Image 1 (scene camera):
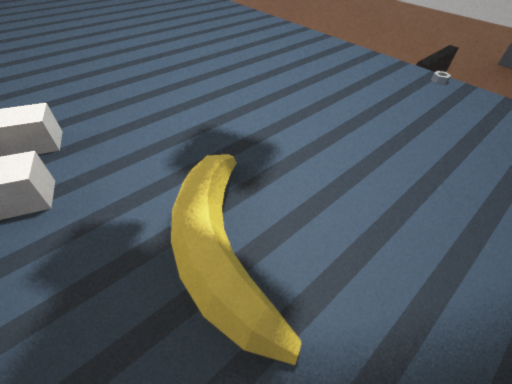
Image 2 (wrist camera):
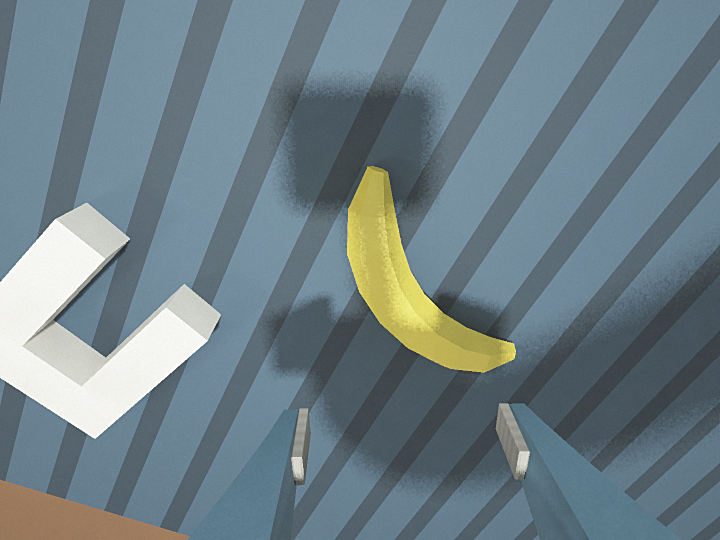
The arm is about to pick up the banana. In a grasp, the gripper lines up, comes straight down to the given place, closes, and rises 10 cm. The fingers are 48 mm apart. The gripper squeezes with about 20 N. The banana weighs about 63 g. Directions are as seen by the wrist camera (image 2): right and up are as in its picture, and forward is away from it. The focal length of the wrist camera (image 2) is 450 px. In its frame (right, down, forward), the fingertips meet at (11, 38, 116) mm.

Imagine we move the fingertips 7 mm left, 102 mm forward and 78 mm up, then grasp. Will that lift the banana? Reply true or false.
false

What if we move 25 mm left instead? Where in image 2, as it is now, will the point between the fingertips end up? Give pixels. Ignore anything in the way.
(306, 417)

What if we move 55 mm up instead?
(403, 204)
